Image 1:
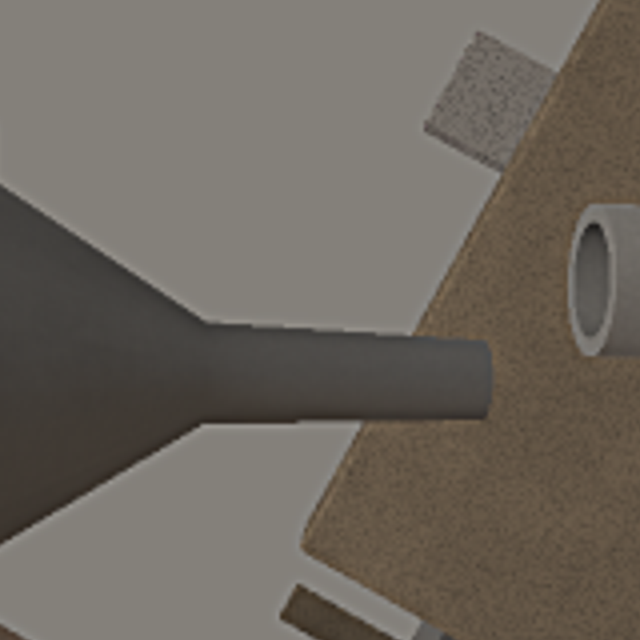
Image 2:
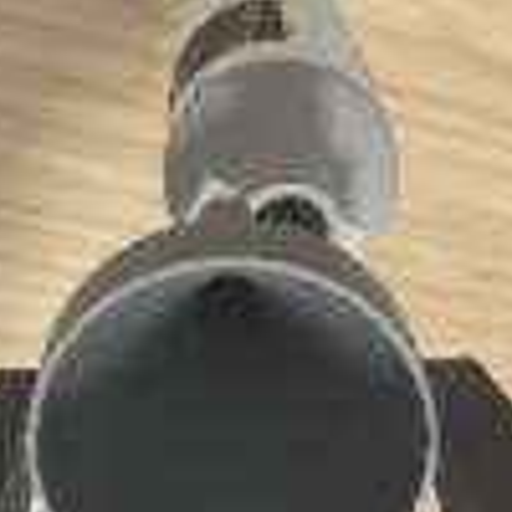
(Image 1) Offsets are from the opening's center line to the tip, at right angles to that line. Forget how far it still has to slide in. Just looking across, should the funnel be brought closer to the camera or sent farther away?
closer
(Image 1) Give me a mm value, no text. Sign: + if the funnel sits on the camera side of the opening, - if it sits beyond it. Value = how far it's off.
-2.0
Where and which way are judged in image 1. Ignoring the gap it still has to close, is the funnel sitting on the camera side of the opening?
No
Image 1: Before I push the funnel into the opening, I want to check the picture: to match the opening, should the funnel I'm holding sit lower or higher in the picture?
higher
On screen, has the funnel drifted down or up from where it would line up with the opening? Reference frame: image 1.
Down
